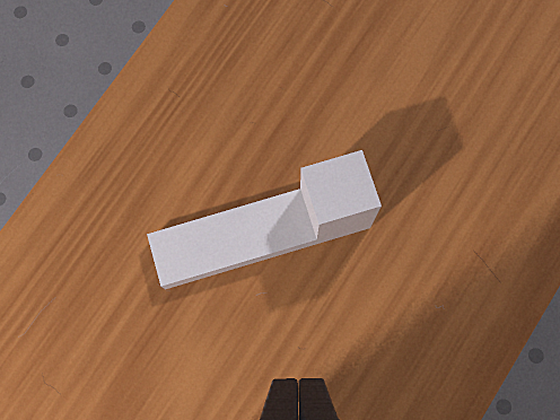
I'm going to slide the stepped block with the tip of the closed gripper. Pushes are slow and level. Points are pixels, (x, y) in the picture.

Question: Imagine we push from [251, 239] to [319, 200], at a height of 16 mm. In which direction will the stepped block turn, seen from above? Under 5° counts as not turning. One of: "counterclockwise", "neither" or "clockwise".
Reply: neither
